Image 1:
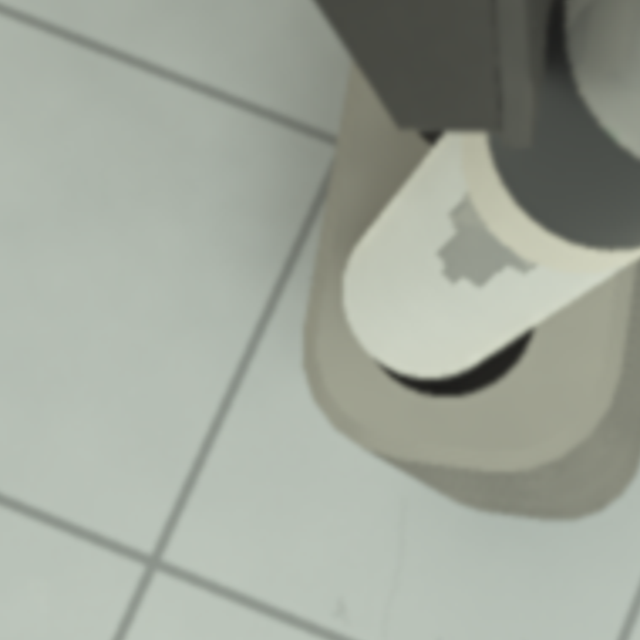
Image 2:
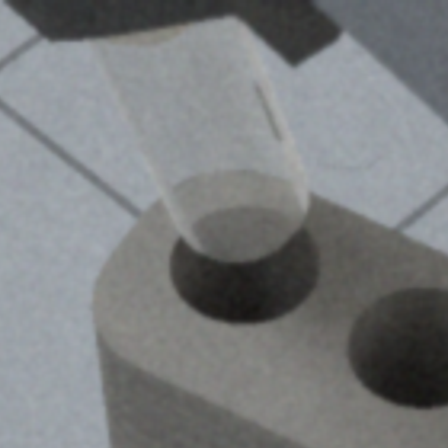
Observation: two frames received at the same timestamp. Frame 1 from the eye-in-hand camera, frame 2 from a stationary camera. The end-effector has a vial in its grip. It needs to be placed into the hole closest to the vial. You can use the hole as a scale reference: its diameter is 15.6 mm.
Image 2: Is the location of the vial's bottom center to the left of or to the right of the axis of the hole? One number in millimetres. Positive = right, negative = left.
0
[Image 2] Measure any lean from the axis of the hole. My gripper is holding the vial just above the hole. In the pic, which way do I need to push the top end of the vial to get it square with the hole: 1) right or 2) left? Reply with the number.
1
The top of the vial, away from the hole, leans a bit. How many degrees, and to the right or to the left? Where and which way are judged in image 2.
8° to the left
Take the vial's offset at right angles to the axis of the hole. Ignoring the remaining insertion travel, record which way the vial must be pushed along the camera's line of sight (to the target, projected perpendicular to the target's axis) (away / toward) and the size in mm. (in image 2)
Toward, 1 mm
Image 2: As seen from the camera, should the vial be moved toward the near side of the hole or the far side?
near
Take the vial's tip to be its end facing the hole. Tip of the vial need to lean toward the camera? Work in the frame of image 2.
Yes
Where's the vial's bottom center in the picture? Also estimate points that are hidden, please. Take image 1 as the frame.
(426, 294)
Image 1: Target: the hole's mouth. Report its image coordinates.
(449, 310)
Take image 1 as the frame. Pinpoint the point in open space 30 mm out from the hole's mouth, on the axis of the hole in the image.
(398, 244)
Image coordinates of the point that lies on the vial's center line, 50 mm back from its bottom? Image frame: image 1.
(572, 161)
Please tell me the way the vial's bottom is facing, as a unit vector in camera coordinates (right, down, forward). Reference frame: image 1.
[-0.32, 0.21, 0.92]
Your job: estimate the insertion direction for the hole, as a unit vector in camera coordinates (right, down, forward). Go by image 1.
[-0.01, 0.23, 0.97]
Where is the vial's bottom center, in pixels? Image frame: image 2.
(241, 200)
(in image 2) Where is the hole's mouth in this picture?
(245, 264)
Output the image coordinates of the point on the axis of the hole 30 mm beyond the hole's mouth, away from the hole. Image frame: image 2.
(230, 69)
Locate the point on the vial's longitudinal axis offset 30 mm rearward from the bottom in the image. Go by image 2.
(186, 75)
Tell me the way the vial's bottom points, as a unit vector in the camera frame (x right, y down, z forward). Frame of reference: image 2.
[0.07, 0.25, 0.97]
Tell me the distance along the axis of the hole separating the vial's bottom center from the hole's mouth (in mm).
9 mm
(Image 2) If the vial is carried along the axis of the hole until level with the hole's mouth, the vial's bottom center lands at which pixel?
(246, 259)
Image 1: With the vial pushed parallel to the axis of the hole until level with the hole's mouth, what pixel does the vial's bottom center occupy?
(441, 312)
